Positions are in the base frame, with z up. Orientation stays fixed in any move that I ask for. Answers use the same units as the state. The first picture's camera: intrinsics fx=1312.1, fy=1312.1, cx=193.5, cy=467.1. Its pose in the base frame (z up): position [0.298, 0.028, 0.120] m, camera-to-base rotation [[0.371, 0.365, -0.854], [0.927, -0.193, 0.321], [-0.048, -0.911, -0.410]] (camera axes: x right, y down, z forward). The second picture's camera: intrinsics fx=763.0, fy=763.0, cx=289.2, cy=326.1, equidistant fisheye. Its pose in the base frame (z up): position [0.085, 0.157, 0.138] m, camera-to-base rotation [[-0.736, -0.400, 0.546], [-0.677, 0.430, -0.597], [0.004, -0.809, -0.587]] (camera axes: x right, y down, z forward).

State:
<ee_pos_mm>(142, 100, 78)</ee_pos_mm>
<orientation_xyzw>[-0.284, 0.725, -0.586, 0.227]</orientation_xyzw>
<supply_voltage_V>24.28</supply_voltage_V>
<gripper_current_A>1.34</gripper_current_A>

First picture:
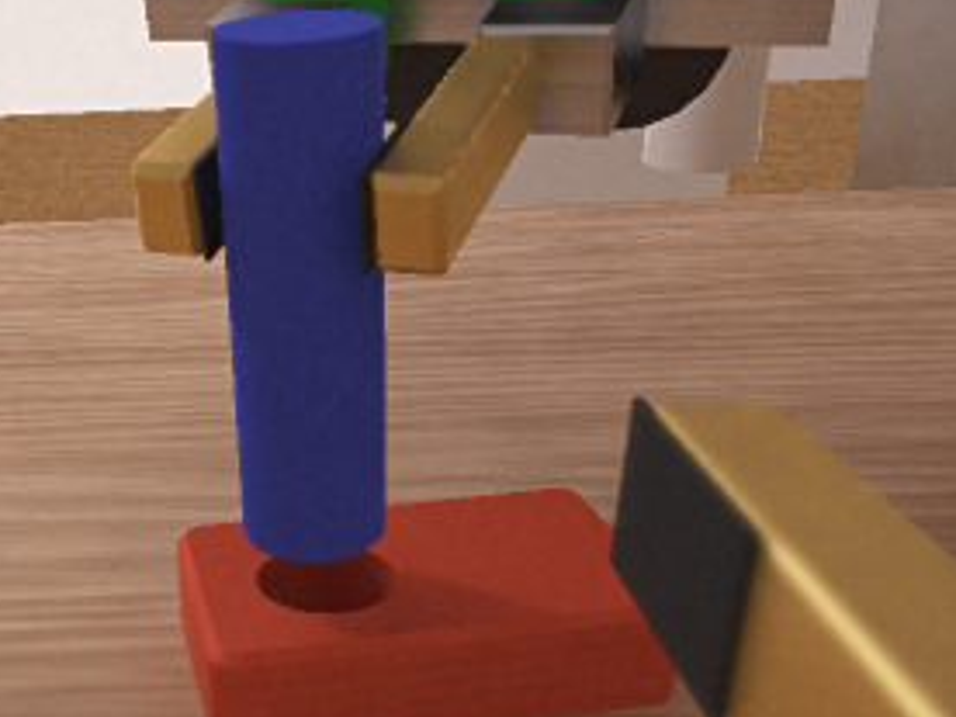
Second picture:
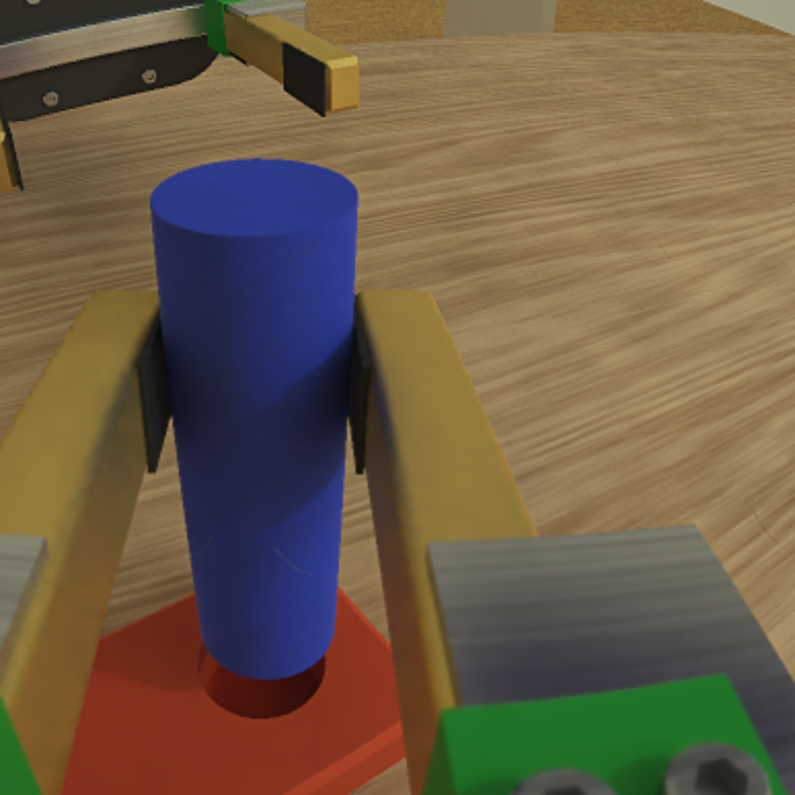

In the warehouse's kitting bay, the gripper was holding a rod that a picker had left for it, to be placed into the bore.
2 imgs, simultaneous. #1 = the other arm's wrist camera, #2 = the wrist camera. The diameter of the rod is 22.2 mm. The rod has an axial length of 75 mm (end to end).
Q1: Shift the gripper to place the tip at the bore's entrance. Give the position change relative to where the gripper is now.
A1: (0, 2, -10)

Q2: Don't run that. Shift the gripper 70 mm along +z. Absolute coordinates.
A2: (142, 100, 148)
